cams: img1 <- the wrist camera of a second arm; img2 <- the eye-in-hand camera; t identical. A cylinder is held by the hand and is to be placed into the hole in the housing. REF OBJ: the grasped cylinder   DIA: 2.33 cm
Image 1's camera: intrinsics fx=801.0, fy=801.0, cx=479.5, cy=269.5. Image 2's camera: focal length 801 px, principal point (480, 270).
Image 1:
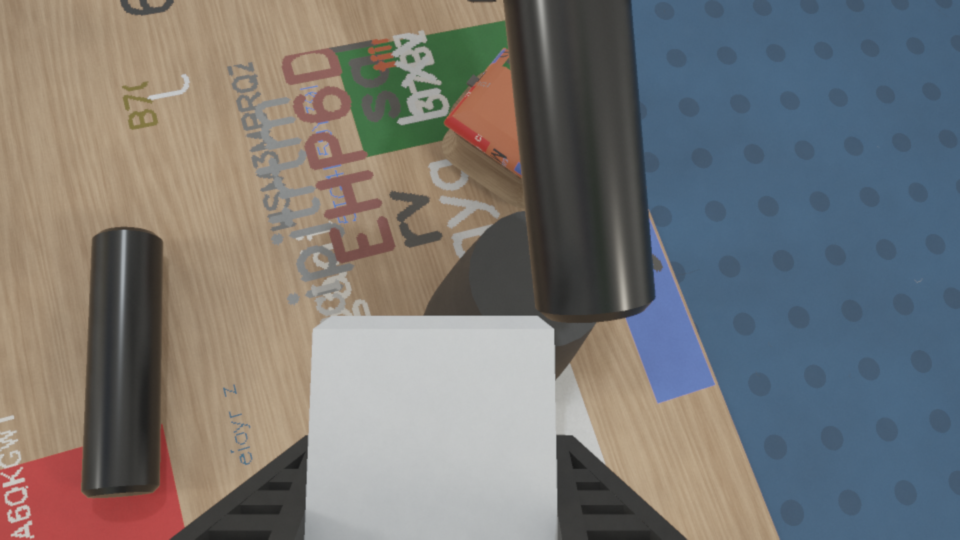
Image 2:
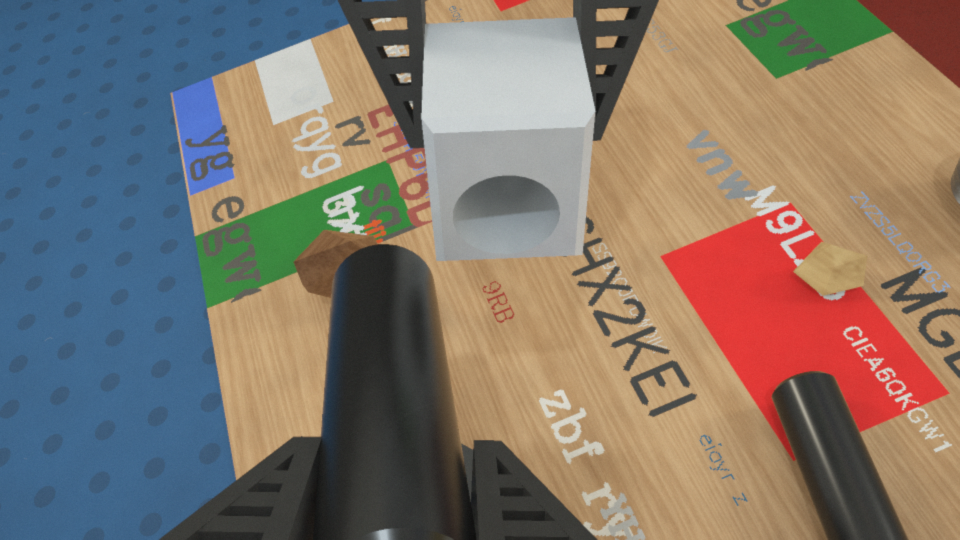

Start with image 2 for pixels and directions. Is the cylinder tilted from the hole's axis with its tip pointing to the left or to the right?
left
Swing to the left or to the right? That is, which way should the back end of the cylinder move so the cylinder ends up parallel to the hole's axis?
left
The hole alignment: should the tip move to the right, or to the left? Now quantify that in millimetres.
right, 27.5 mm
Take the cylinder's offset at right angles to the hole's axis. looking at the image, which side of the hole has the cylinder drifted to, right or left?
left
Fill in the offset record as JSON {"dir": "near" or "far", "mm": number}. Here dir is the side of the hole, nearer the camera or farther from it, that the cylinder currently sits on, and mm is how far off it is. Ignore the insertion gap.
{"dir": "far", "mm": 16.5}
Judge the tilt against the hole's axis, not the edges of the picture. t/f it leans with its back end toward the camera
true
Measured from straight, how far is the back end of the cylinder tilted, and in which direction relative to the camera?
19.8°, toward the camera
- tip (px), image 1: (595, 311)
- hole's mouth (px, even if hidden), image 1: (445, 333)
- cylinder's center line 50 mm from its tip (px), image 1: (571, 48)
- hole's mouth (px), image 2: (506, 216)
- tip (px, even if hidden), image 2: (383, 286)
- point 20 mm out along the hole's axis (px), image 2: (511, 283)
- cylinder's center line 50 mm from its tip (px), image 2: (389, 421)
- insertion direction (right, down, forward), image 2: [-0.03, -0.73, 0.68]
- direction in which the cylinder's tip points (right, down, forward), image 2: [-0.13, -0.46, 0.88]
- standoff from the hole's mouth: 6.0 mm
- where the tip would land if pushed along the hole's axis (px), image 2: (385, 266)
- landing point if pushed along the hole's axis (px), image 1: (596, 342)
